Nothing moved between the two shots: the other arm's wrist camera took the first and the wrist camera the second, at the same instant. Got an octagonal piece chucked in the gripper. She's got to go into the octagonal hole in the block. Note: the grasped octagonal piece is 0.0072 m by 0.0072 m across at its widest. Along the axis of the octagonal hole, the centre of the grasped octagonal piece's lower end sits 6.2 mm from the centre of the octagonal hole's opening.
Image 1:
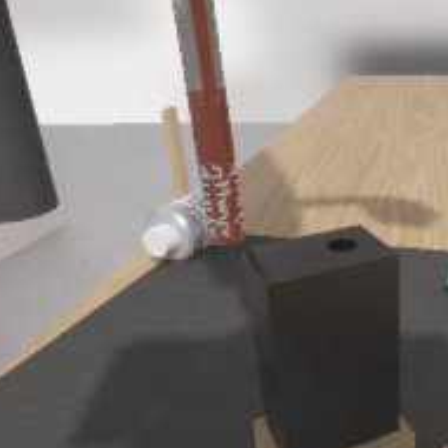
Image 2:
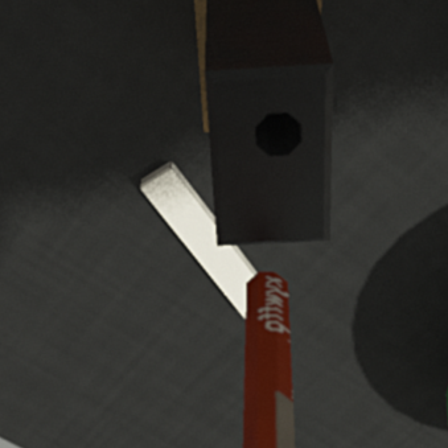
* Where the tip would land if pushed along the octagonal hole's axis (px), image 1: (231, 263)
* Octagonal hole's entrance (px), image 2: (278, 134)
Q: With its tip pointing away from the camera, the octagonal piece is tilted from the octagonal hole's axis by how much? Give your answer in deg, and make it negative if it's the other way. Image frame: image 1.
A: -2
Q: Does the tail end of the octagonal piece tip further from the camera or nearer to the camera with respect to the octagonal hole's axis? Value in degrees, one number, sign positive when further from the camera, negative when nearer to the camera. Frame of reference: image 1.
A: 2
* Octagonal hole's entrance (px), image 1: (341, 244)
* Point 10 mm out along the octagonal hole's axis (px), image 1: (339, 205)
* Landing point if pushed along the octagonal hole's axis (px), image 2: (265, 269)
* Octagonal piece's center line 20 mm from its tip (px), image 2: (267, 361)
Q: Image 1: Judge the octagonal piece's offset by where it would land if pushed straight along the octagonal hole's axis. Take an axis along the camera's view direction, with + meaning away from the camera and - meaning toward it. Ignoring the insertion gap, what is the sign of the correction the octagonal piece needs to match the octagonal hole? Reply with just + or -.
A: +
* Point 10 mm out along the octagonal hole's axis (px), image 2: (281, 163)
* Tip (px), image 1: (227, 237)
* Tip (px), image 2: (267, 289)
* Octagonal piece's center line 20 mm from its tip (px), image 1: (214, 147)
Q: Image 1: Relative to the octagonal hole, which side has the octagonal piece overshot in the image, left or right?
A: Left
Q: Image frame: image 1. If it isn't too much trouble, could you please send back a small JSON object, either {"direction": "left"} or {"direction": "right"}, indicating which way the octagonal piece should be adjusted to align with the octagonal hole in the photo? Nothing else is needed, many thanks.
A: {"direction": "right"}
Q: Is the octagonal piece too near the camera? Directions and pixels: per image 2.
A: No
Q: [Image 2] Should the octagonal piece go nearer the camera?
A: Yes
